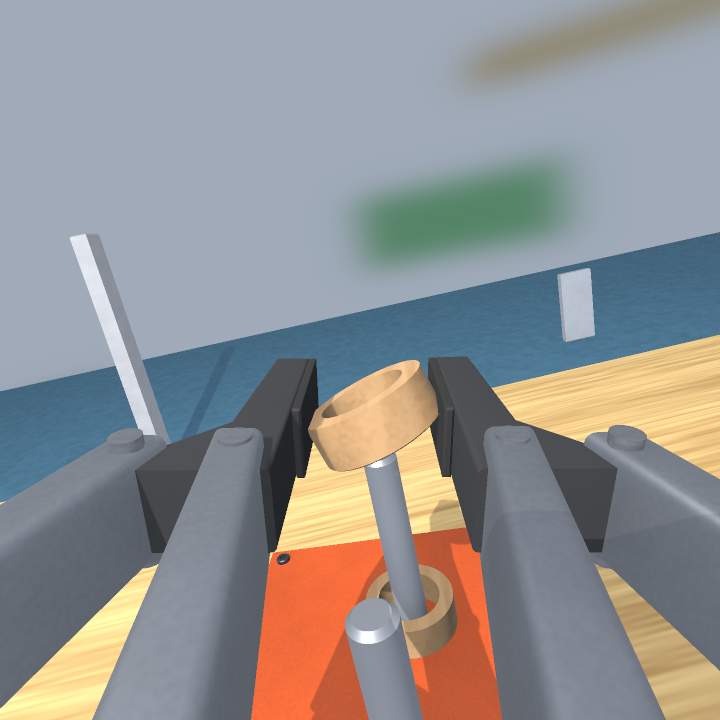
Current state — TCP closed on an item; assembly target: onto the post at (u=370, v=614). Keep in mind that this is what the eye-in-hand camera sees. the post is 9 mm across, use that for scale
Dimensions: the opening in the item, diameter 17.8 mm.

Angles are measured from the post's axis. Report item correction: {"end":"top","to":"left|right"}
{"end":"top","to":"right"}
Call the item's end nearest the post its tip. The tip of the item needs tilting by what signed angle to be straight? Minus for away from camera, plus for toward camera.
-8°
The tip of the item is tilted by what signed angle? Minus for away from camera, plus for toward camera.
+8°
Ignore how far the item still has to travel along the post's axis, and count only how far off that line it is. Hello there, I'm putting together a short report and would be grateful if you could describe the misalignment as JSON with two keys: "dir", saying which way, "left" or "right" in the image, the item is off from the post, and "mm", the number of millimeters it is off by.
{"dir": "right", "mm": 9.1}
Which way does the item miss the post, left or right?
right
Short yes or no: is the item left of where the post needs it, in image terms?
No
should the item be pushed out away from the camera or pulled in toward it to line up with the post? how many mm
pulled in toward the camera, 24.6 mm
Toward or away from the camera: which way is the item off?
Away from the camera
